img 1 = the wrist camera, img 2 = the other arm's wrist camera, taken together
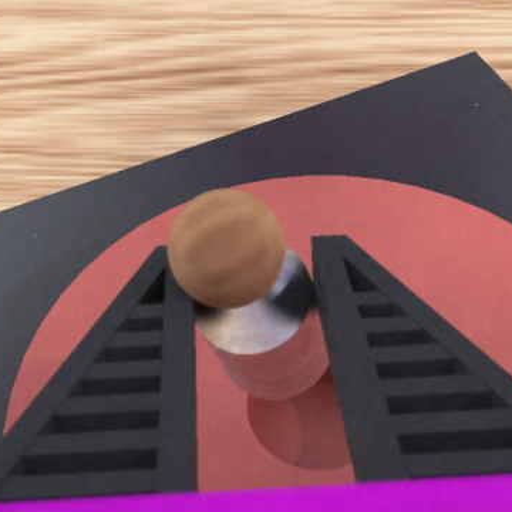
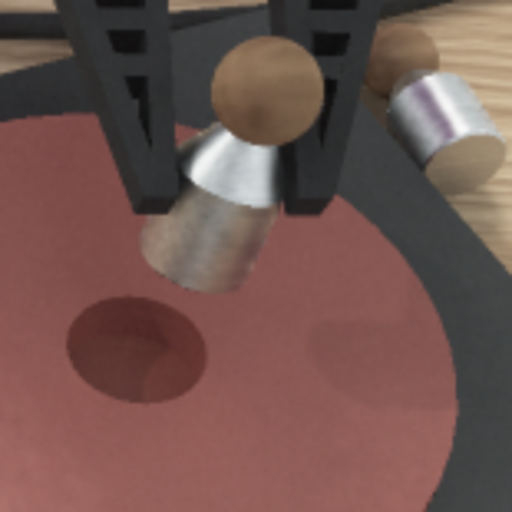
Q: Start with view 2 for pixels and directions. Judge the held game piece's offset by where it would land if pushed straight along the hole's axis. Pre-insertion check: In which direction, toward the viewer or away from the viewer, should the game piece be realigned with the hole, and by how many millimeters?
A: Toward the viewer, 2.9 mm
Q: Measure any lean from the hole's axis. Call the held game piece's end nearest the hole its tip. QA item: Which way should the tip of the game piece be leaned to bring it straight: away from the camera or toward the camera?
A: The tip should be leaned 14.1° away from the camera.
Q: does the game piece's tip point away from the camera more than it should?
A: no
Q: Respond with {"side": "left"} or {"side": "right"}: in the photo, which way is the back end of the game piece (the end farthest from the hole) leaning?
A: {"side": "right"}
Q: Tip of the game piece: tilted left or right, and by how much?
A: Left by 9.6°
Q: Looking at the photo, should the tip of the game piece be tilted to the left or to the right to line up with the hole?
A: To the right.
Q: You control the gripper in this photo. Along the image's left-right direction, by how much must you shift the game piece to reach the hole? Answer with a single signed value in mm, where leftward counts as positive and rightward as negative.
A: +4.7 mm
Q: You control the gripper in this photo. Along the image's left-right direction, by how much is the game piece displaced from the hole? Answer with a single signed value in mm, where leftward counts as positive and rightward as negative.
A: -4.7 mm
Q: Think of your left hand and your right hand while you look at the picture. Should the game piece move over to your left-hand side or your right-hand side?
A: It should move over to the left-hand side.
